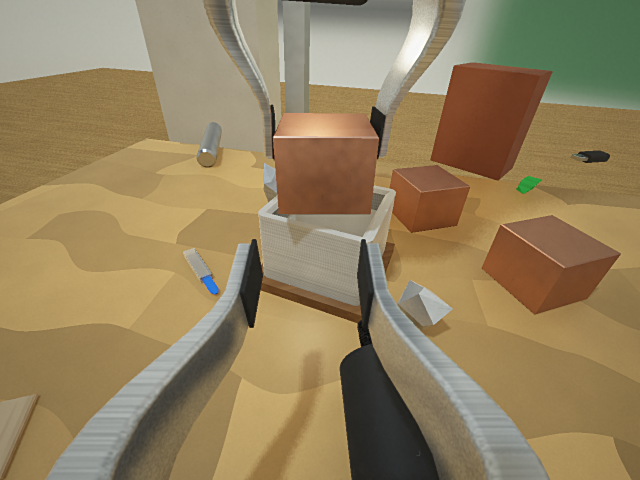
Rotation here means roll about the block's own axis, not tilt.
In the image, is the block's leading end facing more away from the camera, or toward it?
away
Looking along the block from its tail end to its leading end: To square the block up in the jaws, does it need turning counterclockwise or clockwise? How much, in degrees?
9 deg counterclockwise
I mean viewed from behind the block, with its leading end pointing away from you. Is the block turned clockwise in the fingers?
yes
